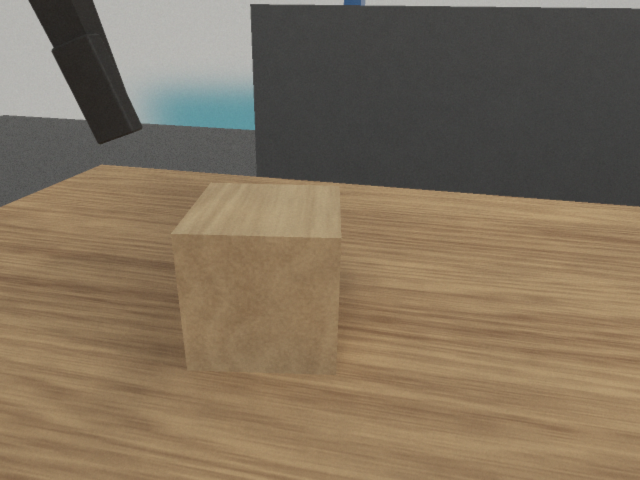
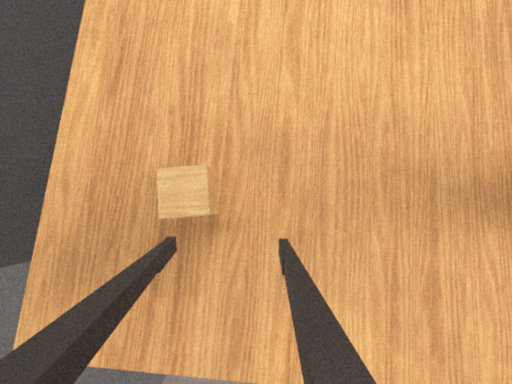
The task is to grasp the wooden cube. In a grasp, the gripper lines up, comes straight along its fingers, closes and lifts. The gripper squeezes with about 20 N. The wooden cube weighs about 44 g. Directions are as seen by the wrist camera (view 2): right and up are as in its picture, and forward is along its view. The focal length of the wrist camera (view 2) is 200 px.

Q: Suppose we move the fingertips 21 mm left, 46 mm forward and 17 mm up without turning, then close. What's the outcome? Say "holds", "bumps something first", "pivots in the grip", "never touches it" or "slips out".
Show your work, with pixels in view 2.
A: Open fingertips: (174, 213) and (250, 214)
Their height above the table: 16 mm
Way in: a finger hits the wooden cube at (158, 218).
Answer: bumps something first
